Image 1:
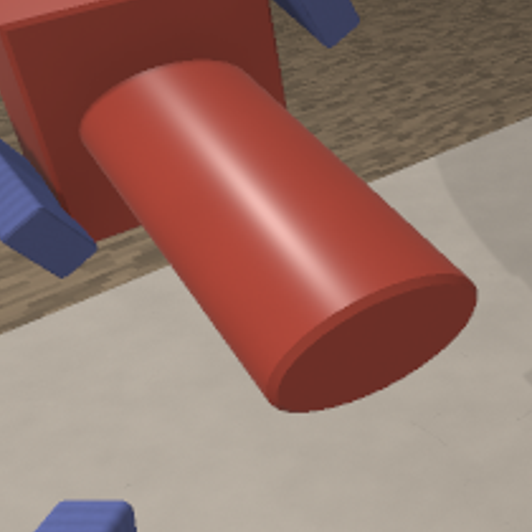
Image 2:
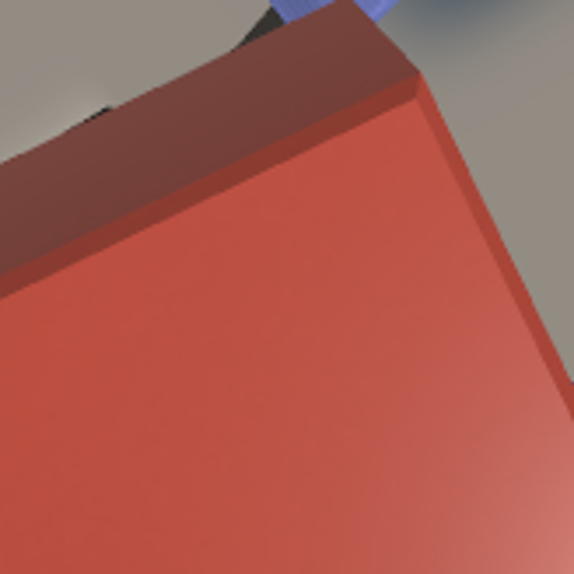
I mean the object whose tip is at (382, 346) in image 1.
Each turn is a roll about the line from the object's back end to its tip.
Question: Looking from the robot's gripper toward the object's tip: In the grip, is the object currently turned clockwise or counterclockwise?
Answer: counterclockwise

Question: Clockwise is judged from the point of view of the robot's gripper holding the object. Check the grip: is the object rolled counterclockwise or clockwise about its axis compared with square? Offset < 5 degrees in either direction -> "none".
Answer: counterclockwise
